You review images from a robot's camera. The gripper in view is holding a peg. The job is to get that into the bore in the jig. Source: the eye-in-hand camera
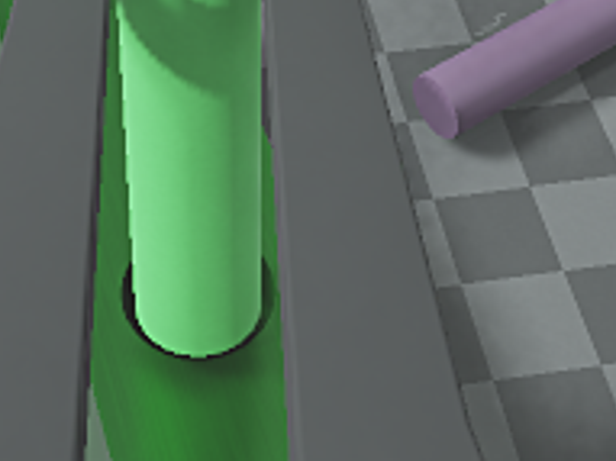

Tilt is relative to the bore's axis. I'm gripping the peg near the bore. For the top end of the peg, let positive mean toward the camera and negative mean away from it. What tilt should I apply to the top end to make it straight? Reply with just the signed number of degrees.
3.4
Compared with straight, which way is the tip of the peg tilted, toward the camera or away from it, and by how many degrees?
Toward the camera, 3.4°
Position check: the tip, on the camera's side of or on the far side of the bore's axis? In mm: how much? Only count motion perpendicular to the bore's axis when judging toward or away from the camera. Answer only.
3.5 mm to the camera's side
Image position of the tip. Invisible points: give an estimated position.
(198, 309)
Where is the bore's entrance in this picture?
(198, 290)
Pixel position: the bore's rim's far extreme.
(196, 226)
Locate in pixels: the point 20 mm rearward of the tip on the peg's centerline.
(194, 165)
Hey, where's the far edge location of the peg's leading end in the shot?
(197, 268)
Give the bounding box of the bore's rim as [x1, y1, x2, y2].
[121, 226, 275, 359]
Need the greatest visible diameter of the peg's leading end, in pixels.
100
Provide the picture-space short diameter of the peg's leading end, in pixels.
84
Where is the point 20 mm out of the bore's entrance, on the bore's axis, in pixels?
(194, 158)
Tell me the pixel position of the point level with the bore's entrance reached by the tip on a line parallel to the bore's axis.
(198, 320)
